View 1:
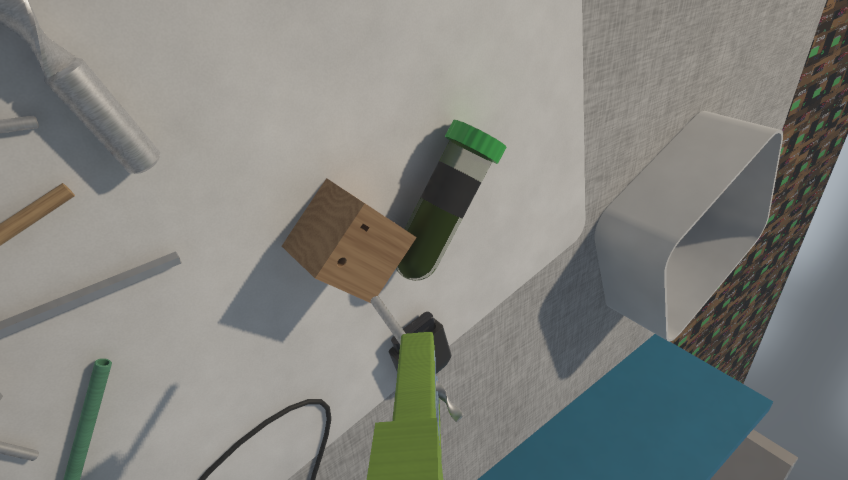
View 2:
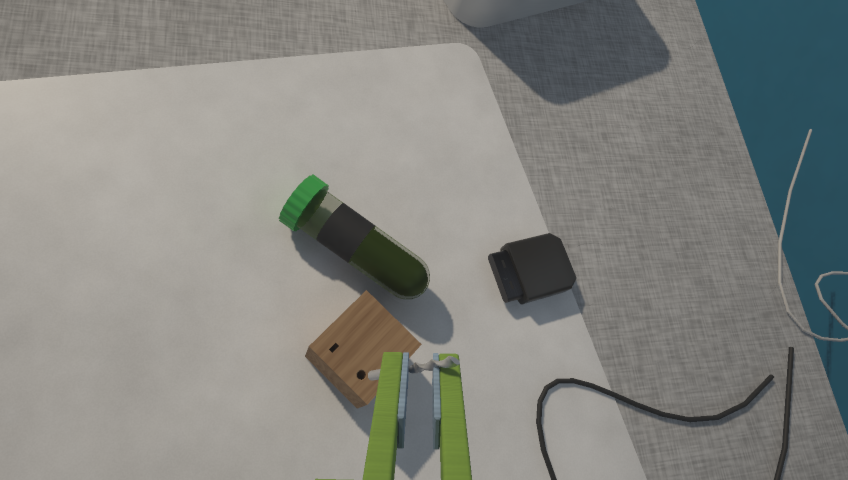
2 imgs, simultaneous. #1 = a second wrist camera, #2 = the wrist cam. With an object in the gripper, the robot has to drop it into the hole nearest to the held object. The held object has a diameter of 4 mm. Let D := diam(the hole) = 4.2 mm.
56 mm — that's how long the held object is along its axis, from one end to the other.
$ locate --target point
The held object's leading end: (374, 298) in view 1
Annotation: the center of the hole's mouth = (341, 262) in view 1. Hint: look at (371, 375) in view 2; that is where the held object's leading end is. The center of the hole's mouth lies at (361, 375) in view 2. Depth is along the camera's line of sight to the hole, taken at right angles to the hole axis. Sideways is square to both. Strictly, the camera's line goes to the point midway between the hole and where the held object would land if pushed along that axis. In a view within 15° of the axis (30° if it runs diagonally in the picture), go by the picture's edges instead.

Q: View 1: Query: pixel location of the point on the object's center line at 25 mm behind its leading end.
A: (409, 348)
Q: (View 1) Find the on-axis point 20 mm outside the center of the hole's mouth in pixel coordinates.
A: (367, 284)
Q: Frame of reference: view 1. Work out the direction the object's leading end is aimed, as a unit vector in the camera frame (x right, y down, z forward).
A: [-0.57, -0.68, 0.47]
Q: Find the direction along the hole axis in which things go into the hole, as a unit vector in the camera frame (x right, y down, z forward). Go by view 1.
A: [-0.62, -0.41, 0.67]
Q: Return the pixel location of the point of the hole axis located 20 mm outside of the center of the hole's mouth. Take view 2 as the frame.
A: (368, 369)
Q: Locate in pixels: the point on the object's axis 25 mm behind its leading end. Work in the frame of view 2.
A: (404, 369)
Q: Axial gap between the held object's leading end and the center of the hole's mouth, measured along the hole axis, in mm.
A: 30.5 mm
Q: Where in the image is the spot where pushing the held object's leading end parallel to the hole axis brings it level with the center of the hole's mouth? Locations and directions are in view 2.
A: (360, 383)
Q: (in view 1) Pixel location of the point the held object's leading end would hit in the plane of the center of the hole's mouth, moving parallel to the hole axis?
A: (334, 264)
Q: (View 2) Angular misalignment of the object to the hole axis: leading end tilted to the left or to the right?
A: Left
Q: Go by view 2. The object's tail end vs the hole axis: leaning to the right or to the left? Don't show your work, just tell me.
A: Right
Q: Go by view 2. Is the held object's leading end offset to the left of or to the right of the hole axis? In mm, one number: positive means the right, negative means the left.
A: -0.4
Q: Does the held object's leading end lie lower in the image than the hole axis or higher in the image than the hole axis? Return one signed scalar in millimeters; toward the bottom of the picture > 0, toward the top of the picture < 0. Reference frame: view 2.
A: 3.6
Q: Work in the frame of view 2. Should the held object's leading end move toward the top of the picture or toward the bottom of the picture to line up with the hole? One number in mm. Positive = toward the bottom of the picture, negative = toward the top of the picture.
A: -3.6
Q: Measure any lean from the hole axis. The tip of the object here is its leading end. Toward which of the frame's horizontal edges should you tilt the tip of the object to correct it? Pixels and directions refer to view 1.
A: Toward the bottom edge
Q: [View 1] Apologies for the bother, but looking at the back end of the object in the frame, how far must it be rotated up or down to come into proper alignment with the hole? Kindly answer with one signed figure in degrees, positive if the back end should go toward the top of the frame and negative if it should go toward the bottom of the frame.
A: +12.1°
